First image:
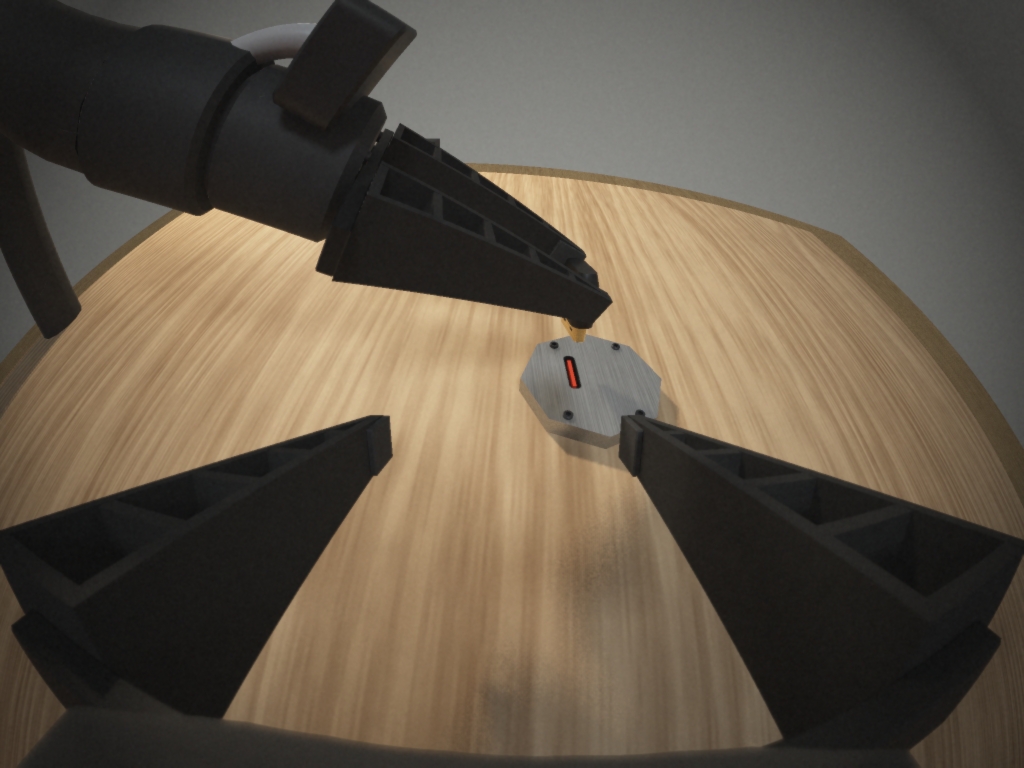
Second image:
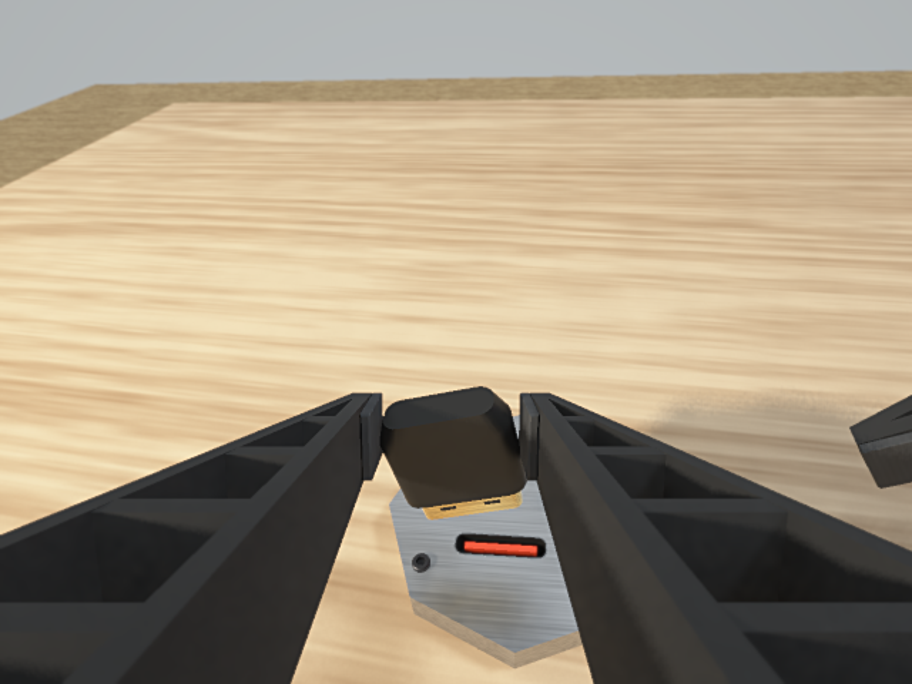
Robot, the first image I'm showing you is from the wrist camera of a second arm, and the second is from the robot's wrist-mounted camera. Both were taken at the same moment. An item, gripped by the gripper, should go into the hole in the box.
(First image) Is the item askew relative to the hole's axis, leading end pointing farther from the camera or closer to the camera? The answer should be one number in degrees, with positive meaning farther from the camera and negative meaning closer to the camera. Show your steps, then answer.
If it were straight, the item would be seen about 54° from end-on
It's seen about 64° from end-on
Its back end leans 64 - 54 = 10° farther from the camera, so its leading end points closer to the camera
Answer: -10
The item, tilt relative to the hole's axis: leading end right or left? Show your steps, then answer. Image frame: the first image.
Leading end at (572, 330)
30 mm back along its center line: (579, 277)
If it were straight, that would be at (581, 282)
The difference has a component of 2.2 px left
At about 2.02 px/mm, that's 2.2 / 2.02 = 1.1 mm
Its back end leans asin(1.1 / 30) = 2° that way, so its leading end points right
Answer: Right
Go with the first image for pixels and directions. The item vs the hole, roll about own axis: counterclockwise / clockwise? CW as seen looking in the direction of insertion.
Counterclockwise
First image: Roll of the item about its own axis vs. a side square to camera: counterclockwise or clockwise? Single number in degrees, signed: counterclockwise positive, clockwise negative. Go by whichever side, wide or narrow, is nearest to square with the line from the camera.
21
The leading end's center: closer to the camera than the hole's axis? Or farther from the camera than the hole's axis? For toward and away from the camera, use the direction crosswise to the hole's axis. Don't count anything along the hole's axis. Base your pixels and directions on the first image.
Farther
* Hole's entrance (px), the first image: (572, 371)
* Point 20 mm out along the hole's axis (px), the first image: (577, 343)
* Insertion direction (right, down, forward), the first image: [-0.06, 0.71, 0.70]
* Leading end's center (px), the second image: (473, 504)
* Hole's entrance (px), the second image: (500, 545)
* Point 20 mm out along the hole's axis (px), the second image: (499, 505)
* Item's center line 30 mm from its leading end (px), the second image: (445, 427)
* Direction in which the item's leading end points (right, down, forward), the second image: [0.24, 0.77, 0.59]
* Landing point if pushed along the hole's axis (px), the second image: (477, 551)
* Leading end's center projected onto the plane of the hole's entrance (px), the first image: (565, 363)
